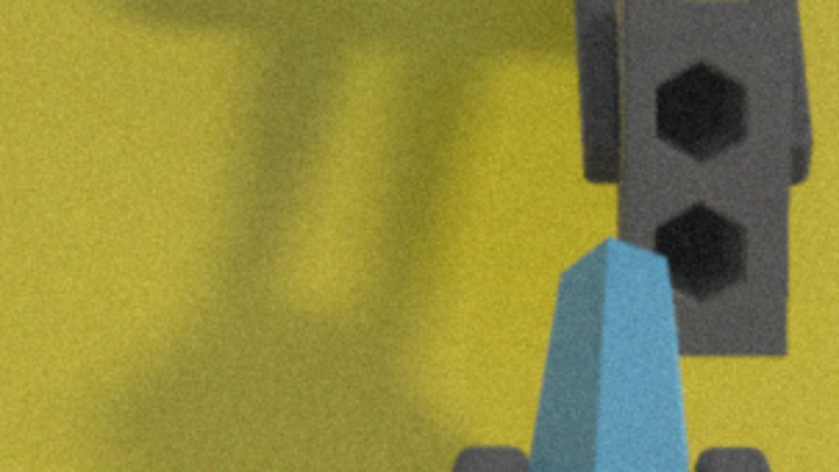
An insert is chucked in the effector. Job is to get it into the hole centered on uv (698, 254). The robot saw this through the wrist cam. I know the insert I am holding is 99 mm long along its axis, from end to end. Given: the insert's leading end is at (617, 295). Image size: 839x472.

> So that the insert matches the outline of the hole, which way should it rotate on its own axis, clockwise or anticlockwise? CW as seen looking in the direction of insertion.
clockwise
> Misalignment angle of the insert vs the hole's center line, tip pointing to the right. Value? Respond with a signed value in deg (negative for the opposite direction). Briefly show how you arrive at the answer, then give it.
Tip at (617, 295)
50 mm back along its center line: (614, 418)
If it were straight, that would be at (631, 375)
The difference has a component of 16.9 px to the left
At about 9.85 px/mm, that's 16.9 / 9.85 = 1.7 mm
Its rear end leans asin(1.7 / 50) = 2° that way, so its tip points to the right
Final answer: 2
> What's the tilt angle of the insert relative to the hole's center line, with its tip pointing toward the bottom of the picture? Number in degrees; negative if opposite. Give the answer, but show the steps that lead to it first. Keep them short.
Tip at (617, 295)
50 mm back along its center line: (614, 418)
If it were straight, that would be at (631, 375)
The difference has a component of 43.4 px toward the bottom of the picture
At about 9.68 px/mm, that's 43.4 / 9.68 = 4.5 mm
Its rear end leans asin(4.5 / 50) = 5° that way, so its tip points toward the top of the picture
Final answer: -5
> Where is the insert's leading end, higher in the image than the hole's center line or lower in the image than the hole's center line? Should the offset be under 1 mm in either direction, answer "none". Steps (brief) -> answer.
Tip at (617, 295), hole at (698, 254)
Gap along the axis ≈ 50.7 mm
Pushed straight in, it lands at (609, 244)
Its miss has a component of 10.0 px toward the top of the picture
Scale that way ≈ 6.16 px/mm
Offset = 10.0 / 6.16 = 1.6 mm
Final answer: higher
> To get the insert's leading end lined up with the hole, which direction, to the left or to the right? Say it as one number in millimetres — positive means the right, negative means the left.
14.4
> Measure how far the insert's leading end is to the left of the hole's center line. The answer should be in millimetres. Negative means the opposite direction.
14.4
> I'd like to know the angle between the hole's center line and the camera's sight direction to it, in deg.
9
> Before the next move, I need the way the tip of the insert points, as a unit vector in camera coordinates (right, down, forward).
[-0.01, -0.18, 0.98]
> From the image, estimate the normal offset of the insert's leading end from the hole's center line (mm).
14.5
